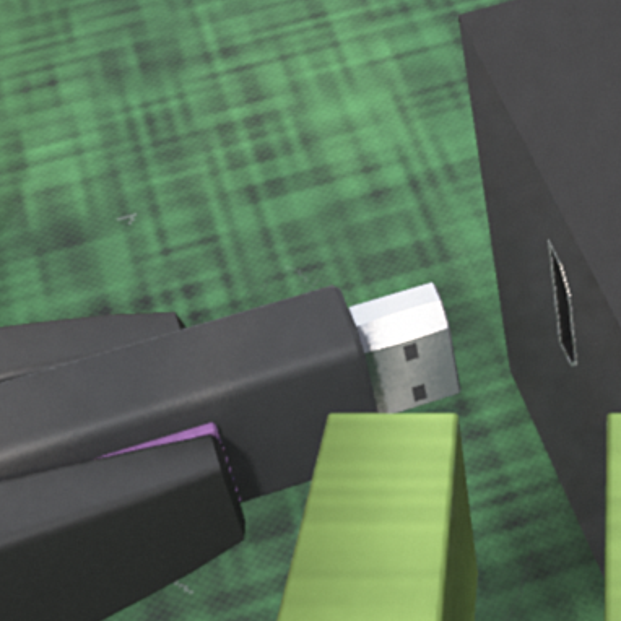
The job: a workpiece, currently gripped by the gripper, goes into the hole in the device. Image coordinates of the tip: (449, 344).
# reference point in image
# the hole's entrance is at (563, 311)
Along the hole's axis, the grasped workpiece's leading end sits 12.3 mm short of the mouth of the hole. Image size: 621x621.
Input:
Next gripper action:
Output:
It's lined up and straight, so slide it straight in.

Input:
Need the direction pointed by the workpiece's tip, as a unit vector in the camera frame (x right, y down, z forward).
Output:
[0.93, -0.29, 0.21]

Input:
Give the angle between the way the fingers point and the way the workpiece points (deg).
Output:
0°

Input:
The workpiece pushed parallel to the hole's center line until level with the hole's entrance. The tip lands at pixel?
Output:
(563, 309)
